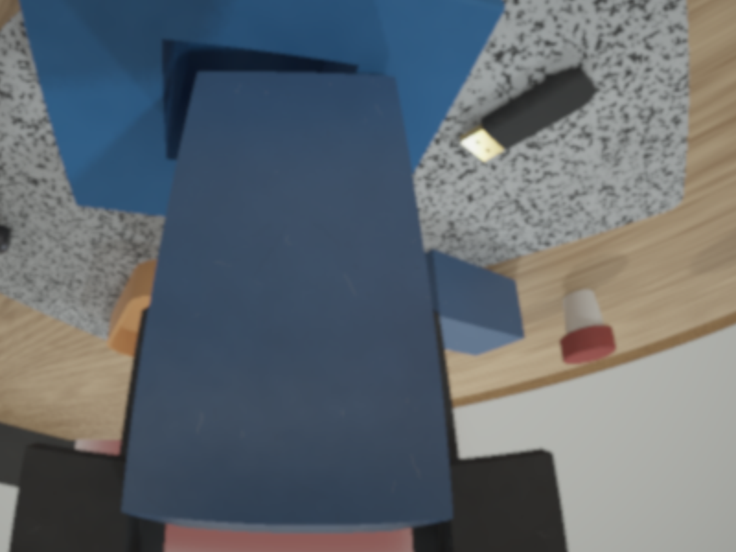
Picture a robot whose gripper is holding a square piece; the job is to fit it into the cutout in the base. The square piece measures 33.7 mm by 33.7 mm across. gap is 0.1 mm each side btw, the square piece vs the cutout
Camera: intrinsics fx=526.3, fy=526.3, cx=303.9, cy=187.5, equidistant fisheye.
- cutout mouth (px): (250, 116)
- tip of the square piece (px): (295, 141)
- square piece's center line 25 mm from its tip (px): (292, 253)
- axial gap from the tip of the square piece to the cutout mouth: 3.7 mm
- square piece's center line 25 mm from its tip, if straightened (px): (290, 259)
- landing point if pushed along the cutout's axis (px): (295, 127)

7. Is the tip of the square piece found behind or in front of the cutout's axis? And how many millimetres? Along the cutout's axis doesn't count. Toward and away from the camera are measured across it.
2.2 mm behind

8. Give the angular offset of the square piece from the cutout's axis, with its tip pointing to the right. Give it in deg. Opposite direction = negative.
0

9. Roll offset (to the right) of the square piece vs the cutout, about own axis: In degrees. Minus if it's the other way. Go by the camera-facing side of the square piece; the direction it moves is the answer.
-9

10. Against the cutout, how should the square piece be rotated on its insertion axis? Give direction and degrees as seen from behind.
Clockwise 9°

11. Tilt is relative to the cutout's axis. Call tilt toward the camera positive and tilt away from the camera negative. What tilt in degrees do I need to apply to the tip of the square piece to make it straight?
+5°

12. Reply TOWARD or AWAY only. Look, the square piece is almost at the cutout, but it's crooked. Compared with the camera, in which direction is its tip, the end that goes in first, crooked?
AWAY

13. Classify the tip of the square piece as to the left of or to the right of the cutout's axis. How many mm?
8.9 mm right

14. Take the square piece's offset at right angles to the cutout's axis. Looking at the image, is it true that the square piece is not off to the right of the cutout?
No
